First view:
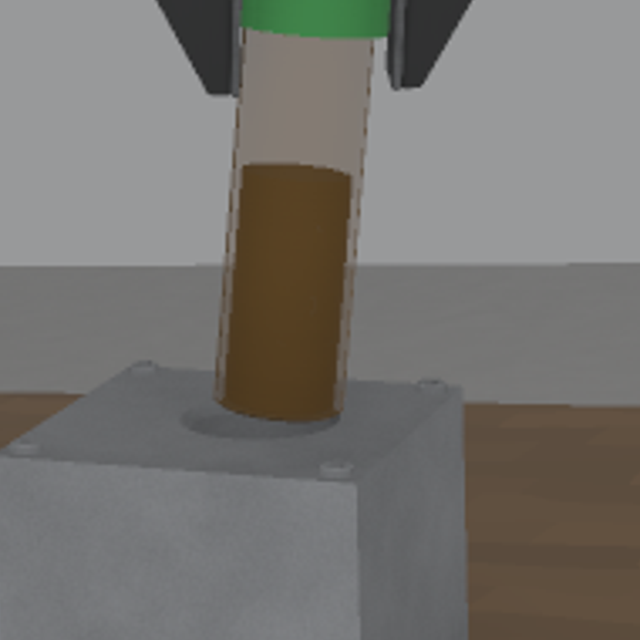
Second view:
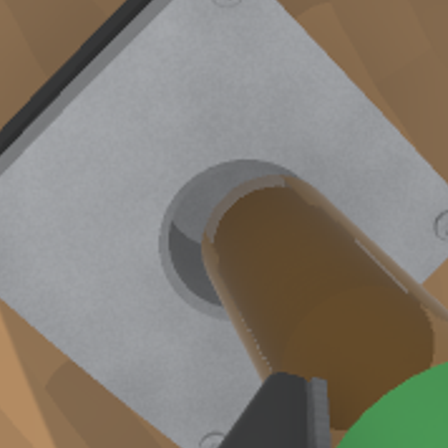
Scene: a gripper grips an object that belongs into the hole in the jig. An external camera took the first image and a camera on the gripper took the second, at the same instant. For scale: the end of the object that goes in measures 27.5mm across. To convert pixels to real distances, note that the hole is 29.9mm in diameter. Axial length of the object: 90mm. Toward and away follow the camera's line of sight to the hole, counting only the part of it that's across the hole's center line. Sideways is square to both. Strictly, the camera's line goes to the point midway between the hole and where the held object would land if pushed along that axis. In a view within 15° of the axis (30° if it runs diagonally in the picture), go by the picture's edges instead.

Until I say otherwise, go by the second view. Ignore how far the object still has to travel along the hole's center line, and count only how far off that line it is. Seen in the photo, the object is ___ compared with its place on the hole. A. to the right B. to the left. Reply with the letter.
A

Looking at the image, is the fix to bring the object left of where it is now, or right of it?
The fix is to bring it left.

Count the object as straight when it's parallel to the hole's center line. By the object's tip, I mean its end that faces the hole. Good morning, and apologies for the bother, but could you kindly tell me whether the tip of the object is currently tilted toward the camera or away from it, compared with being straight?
Toward

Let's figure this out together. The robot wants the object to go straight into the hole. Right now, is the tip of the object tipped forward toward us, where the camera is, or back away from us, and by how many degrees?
Forward toward us, 4 degrees.

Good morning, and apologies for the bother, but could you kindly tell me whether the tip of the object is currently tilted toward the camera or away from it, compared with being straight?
Toward

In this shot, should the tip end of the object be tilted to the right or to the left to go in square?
It should be tilted to the right.

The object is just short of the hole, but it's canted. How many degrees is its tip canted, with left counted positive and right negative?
+5°
